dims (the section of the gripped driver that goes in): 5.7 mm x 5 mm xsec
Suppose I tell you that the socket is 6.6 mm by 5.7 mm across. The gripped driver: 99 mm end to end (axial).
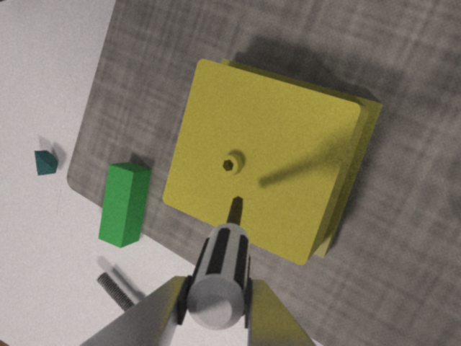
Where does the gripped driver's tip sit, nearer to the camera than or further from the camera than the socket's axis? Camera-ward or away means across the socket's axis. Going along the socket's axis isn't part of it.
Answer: Nearer
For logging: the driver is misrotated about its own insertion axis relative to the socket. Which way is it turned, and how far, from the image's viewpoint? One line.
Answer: counterclockwise 16 degrees
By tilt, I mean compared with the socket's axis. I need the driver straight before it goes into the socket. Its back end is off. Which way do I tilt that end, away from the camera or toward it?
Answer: Away from the camera.
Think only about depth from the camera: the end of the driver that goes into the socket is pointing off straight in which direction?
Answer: Away from the camera
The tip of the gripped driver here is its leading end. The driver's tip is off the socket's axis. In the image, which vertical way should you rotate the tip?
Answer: Down
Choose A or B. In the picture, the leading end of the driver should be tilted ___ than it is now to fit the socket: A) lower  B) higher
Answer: A
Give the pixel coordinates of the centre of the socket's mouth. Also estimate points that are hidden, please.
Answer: (228, 165)
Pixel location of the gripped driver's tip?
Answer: (238, 201)
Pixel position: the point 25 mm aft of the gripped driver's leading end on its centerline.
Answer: (234, 217)
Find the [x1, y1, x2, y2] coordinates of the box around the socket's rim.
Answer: [222, 159, 233, 171]
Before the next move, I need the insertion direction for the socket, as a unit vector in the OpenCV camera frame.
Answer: [0.41, -0.10, 0.91]
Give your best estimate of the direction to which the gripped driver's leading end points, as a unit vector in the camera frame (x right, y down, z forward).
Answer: [0.08, -0.21, 0.97]
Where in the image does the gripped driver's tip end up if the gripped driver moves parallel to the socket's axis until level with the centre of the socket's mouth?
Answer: (247, 197)
